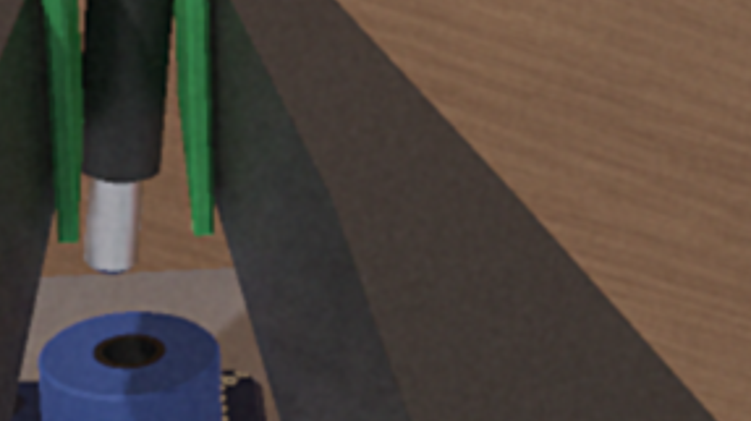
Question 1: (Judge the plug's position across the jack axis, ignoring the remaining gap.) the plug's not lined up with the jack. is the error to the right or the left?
to the left

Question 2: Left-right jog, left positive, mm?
-2 mm

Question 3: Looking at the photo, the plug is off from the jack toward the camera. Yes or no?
Yes

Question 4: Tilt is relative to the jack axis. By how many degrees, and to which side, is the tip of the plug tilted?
6° to the left

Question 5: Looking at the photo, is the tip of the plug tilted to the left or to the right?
To the left.

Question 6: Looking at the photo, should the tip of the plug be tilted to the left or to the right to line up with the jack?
To the right.
